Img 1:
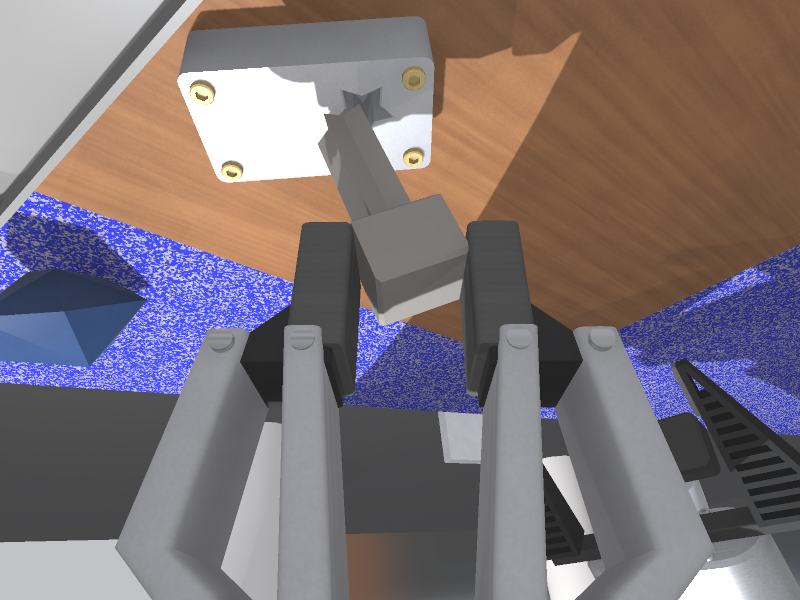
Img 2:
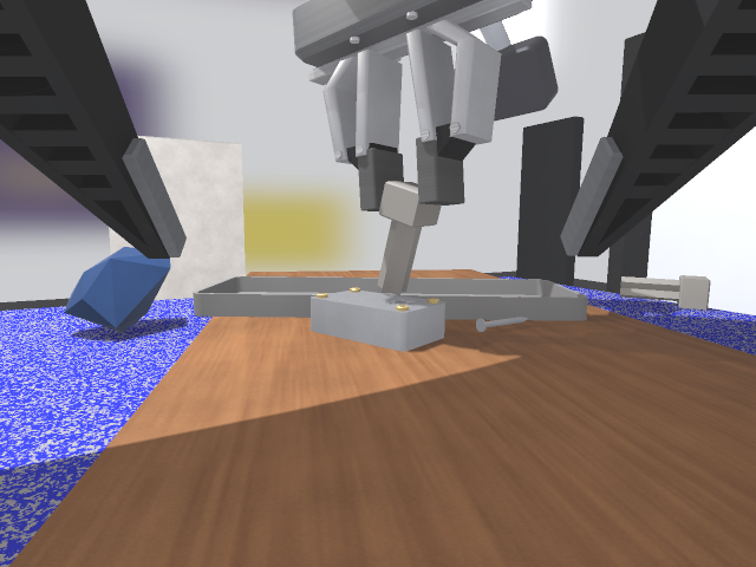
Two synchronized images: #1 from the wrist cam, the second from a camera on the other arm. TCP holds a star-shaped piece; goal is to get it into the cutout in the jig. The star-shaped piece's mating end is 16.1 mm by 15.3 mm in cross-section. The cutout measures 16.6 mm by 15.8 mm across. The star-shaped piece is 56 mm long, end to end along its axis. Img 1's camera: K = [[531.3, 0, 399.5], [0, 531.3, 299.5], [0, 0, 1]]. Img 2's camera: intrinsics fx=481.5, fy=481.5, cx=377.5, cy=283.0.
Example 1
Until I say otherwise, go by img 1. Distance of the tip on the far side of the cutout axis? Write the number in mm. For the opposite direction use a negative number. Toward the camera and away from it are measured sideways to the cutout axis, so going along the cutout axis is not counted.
0.7
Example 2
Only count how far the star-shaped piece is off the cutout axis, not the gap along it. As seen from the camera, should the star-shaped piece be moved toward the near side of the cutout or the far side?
near
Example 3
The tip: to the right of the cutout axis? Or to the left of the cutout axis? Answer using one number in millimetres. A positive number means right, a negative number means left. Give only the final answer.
-5.6
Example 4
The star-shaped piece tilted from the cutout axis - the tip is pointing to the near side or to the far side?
near side
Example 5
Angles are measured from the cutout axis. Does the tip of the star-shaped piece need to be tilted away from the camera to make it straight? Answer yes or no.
yes
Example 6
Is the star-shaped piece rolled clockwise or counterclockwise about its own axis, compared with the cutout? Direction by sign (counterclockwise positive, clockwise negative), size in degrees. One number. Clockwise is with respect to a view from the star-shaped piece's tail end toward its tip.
0
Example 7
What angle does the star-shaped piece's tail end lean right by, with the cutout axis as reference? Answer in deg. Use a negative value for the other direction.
17
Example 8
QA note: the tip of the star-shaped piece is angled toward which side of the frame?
Left
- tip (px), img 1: [344, 128]
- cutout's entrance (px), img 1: [363, 112]
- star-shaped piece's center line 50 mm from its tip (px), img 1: [413, 269]
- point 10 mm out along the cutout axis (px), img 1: [365, 136]
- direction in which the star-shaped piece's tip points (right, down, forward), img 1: [-0.37, -0.80, 0.47]
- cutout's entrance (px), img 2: [400, 301]
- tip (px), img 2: [391, 290]
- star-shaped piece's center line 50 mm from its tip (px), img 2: [412, 199]
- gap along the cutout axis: 5.8 mm
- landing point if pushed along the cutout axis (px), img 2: [391, 300]
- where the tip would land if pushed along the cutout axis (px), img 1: [343, 115]
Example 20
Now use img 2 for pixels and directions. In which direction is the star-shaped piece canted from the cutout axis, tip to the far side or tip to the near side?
far side
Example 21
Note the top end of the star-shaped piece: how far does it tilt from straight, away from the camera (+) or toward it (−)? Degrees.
-12°
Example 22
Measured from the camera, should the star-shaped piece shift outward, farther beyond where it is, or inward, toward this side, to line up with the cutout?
Inward
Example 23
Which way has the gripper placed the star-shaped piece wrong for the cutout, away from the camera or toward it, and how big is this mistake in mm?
Away from the camera, 3.0 mm.
